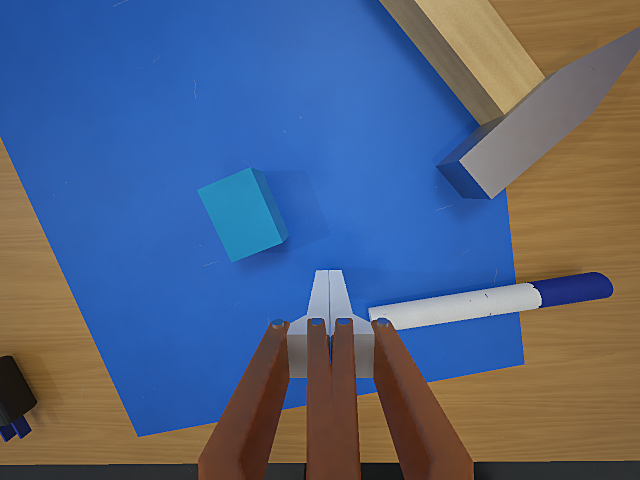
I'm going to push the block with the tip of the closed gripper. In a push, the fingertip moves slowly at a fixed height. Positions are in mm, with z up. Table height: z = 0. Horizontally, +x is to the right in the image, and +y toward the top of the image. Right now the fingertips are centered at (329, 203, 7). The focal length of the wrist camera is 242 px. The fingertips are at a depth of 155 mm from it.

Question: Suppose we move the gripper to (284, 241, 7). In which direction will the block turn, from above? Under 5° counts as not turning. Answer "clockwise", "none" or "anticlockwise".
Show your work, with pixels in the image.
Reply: The push goes from (329, 284) to (256, 224).
In the image, it goes mostly left.
The center of mass is at (247, 214).
The push's line passes through the center of mass.
Pushing left, through the center of mass, slides it with almost no turn.
Answer: none

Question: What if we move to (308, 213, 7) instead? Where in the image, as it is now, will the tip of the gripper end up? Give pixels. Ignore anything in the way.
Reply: (296, 268)
